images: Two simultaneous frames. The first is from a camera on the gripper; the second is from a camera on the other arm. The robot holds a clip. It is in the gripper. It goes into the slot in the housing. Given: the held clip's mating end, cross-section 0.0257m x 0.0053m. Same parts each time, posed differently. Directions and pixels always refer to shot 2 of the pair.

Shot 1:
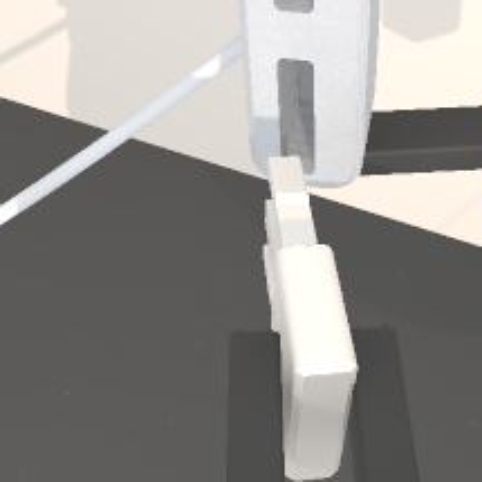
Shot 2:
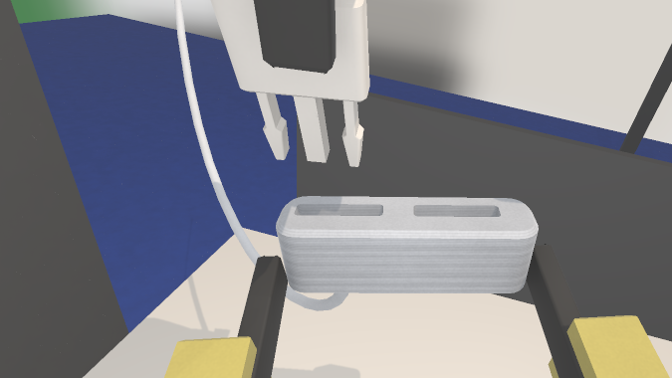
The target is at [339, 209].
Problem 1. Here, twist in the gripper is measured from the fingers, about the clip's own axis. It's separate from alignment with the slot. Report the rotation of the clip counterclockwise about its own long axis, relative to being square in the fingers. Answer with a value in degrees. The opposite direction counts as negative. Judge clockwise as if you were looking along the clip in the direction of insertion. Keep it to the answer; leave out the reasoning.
-3

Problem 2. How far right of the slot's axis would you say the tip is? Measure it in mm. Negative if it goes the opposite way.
-4.1

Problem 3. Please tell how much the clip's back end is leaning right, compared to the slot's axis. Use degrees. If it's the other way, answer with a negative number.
-2
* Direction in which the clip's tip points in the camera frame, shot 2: [-0.06, 0.59, 0.80]

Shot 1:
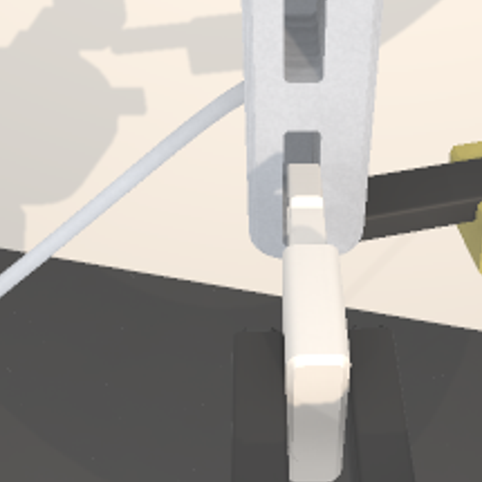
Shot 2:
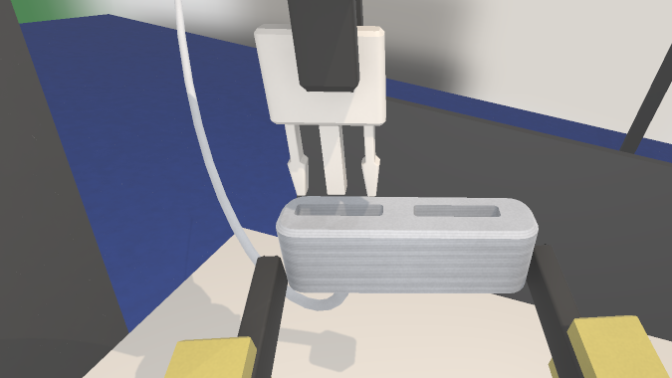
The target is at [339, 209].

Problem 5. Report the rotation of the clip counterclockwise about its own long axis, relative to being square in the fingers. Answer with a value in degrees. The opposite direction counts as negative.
0

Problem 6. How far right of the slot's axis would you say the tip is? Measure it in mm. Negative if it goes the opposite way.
0.0

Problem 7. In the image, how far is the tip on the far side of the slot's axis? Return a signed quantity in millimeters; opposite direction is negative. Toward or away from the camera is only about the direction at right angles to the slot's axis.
0.0

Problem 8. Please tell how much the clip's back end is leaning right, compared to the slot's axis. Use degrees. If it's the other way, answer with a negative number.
0
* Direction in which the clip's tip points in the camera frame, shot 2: [-0.02, 0.81, 0.59]

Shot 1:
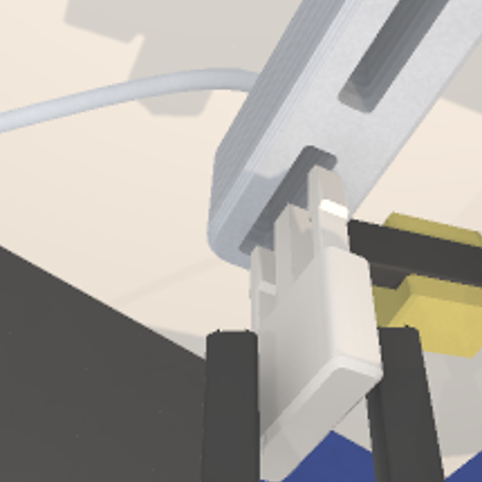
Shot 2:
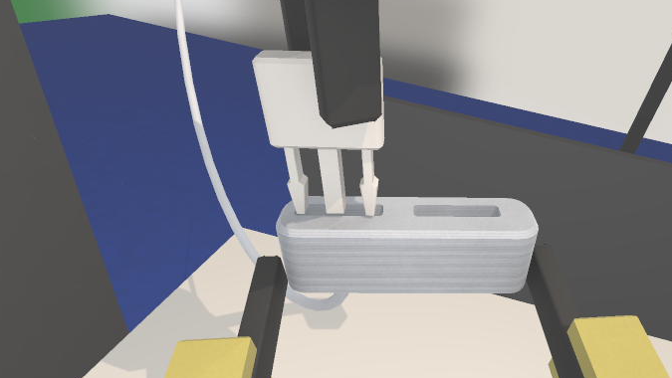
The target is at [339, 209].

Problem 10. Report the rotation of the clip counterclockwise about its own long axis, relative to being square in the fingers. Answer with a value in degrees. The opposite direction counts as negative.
-28

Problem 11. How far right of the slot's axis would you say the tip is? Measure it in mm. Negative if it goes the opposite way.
-0.8

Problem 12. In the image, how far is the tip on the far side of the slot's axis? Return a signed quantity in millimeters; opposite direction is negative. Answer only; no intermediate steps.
-1.7

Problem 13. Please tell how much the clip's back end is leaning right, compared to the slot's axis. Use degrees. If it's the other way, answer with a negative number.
-1
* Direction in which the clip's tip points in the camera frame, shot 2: [-0.02, 0.78, 0.62]

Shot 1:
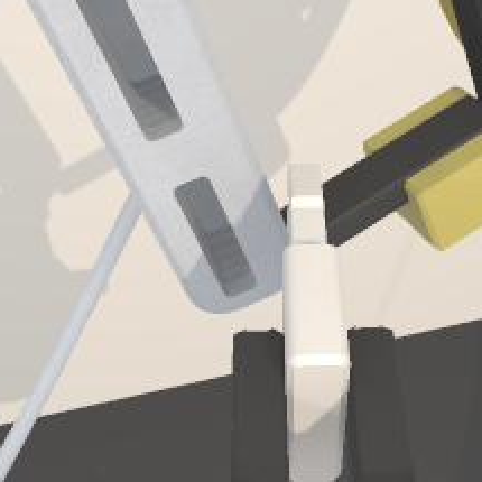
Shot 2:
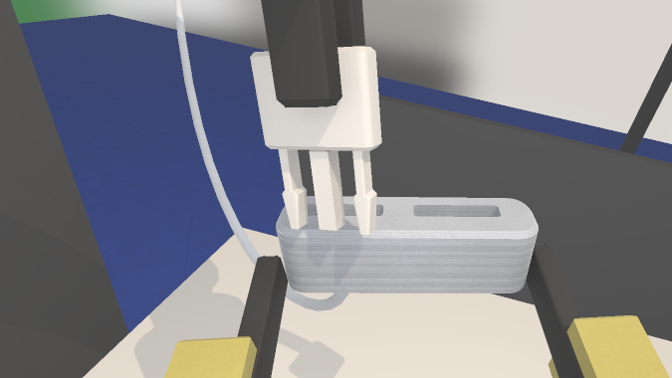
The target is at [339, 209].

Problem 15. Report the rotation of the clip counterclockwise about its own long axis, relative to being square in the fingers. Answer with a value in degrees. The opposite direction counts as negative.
0

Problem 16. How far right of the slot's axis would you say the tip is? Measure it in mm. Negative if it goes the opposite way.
-2.4

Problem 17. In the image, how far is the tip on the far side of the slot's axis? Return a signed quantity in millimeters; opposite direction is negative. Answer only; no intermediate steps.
-15.0

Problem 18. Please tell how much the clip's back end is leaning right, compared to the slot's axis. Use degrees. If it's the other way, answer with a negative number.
0
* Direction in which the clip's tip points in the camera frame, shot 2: [0.03, 0.93, 0.37]

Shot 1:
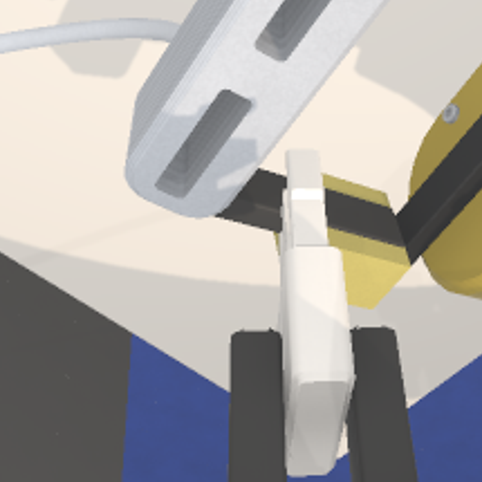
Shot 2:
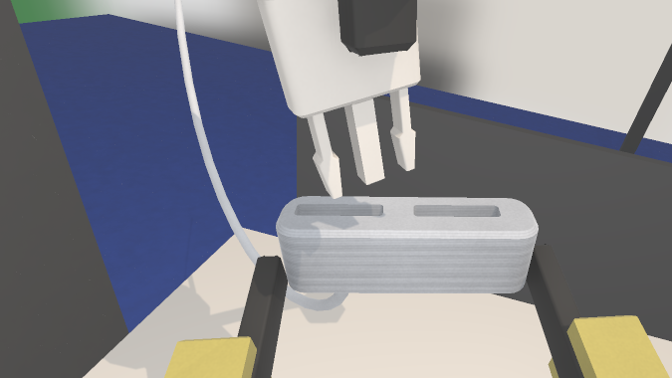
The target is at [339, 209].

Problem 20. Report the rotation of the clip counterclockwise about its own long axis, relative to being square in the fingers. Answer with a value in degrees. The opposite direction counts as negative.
-3

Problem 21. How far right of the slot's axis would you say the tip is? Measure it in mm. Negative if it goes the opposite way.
9.4

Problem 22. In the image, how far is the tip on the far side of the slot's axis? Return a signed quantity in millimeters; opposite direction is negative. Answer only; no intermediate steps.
-14.3

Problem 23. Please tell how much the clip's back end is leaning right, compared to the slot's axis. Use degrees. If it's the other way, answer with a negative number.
-6
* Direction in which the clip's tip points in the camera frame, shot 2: [0.07, 0.75, 0.66]

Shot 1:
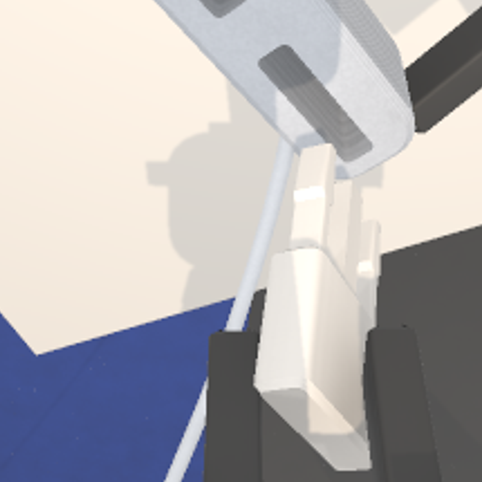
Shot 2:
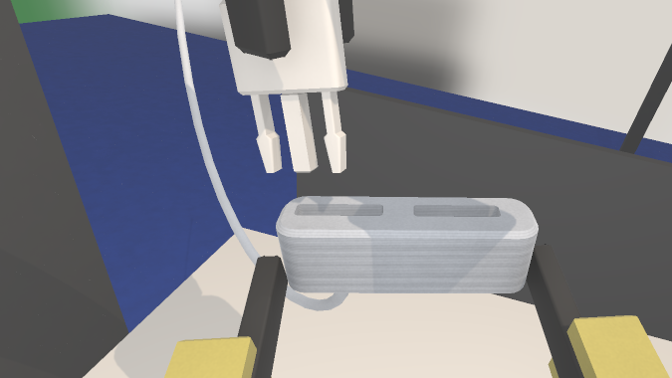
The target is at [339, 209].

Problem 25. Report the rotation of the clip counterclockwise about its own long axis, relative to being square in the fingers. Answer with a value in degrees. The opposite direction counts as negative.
26

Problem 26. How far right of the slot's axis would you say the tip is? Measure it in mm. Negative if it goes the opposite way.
-8.2

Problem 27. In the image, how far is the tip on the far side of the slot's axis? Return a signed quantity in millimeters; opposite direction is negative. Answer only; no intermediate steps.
3.8

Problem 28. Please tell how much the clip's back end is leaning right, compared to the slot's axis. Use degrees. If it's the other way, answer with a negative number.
-1
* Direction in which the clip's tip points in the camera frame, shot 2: [0.05, 0.92, 0.40]
